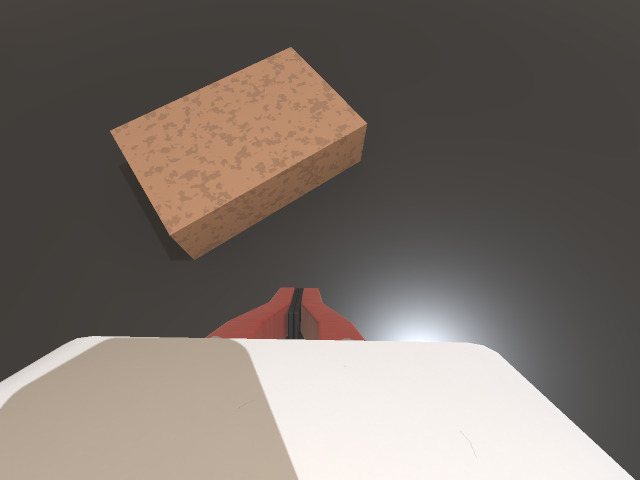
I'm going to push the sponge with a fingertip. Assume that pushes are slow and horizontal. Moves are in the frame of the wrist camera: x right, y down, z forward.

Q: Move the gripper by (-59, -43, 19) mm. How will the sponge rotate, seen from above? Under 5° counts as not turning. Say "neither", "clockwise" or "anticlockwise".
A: clockwise

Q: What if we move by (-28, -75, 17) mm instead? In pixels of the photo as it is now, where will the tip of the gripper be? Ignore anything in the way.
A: (246, 150)
